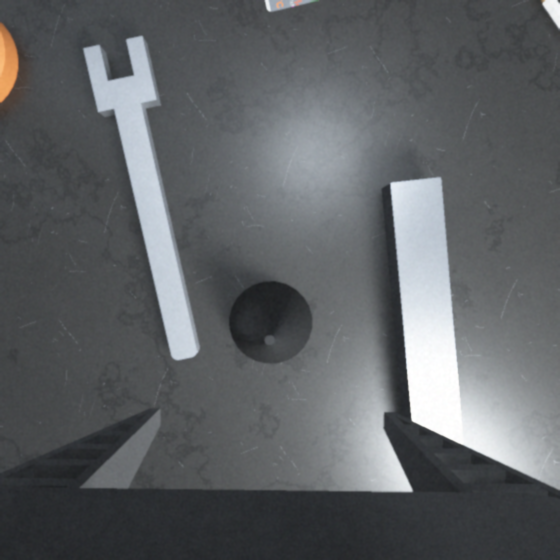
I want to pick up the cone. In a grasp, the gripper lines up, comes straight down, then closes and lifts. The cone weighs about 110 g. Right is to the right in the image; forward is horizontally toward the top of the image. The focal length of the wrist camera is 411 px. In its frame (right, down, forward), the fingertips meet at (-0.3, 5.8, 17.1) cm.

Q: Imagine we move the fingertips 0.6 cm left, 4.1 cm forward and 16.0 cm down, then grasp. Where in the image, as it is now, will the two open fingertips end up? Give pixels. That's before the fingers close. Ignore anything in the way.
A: (207, 285) and (323, 287)

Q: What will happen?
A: The fingers miss it, and close on air.
